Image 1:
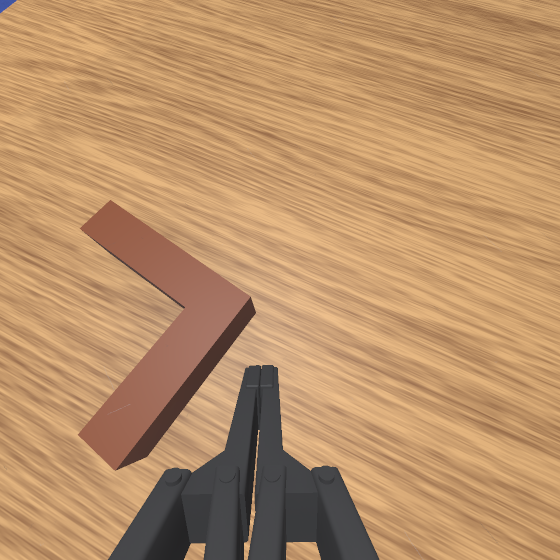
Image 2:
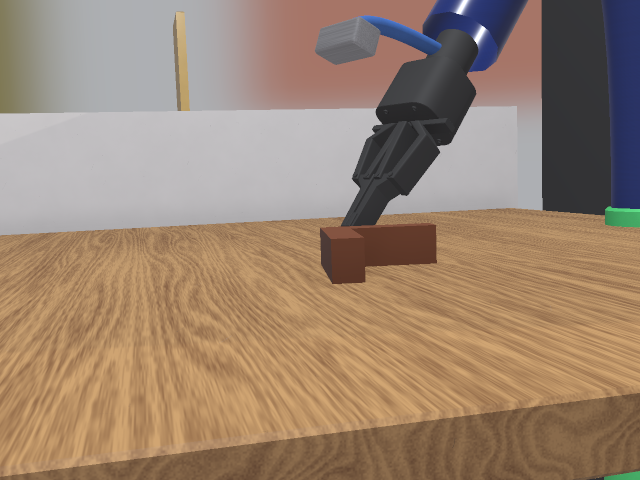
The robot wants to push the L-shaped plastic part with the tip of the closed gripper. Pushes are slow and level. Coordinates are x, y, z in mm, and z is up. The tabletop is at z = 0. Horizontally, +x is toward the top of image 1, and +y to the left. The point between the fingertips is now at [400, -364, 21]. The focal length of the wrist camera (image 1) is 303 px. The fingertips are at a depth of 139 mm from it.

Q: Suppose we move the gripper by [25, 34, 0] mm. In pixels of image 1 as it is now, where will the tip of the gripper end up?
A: [194, 332]

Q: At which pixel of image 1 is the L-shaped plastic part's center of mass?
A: [169, 313]

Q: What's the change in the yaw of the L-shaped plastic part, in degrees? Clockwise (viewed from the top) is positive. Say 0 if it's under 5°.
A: 0

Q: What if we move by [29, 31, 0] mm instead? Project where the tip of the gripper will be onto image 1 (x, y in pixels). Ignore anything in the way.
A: [200, 324]
